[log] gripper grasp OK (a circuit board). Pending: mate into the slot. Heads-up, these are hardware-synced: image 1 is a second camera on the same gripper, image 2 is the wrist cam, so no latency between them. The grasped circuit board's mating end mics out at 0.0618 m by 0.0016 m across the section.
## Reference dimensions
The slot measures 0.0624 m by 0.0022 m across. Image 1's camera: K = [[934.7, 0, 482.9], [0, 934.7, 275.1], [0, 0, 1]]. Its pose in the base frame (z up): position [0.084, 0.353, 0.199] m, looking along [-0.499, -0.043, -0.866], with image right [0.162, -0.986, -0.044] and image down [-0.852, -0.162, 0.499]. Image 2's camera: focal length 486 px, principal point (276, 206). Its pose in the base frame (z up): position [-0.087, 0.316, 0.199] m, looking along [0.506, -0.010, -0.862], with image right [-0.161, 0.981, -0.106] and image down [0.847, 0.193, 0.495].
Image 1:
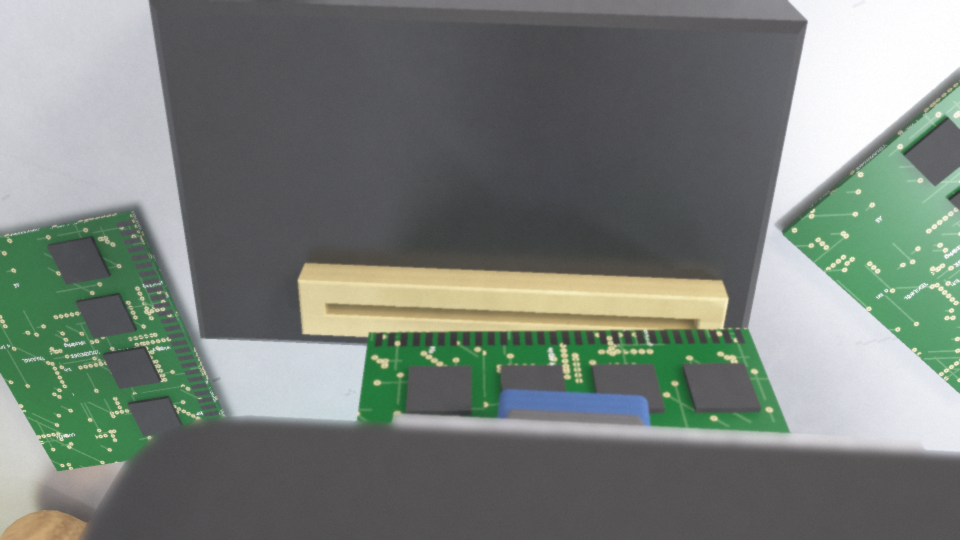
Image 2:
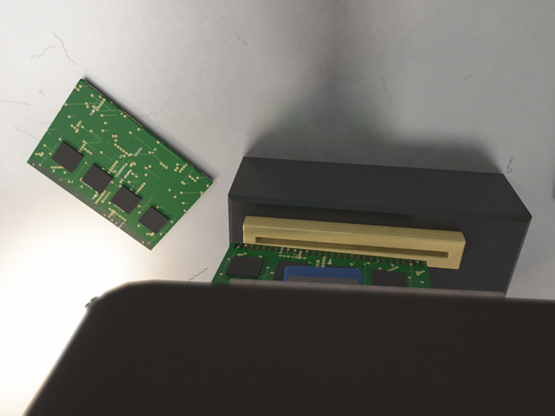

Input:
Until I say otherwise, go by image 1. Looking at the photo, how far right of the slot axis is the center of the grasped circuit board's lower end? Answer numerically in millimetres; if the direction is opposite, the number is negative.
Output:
+8.0

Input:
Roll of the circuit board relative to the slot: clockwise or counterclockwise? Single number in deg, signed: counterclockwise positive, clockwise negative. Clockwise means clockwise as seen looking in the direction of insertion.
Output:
+1

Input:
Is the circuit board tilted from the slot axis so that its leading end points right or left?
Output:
Left

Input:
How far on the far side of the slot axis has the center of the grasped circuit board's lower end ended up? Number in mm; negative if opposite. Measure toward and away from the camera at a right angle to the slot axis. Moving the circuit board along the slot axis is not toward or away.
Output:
+0.4

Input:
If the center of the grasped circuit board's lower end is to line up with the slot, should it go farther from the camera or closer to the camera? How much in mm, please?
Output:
Closer, 0.4 mm

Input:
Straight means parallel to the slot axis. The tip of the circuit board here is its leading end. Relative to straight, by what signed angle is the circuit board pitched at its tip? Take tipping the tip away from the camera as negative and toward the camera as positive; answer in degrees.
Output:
+5°
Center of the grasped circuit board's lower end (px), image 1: (558, 333)
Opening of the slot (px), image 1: (510, 317)
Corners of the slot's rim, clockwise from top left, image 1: (327, 304), (696, 320), (694, 331), (328, 315)
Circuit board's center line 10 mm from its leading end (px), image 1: (564, 373)
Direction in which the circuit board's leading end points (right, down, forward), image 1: [-0.02, -0.57, 0.82]
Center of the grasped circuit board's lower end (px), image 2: (326, 252)
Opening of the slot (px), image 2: (350, 247)
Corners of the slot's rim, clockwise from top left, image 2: (257, 237), (447, 252), (446, 257), (257, 242)
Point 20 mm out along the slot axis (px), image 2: (352, 286)
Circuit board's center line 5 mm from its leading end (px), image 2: (324, 260)
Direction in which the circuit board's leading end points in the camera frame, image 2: [0.17, -0.41, 0.89]
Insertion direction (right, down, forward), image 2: [0.11, -0.50, 0.86]
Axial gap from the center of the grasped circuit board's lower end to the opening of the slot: 4.1 mm
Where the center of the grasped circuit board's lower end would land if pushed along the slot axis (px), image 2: (326, 245)
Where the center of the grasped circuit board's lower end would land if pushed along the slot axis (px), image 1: (558, 319)
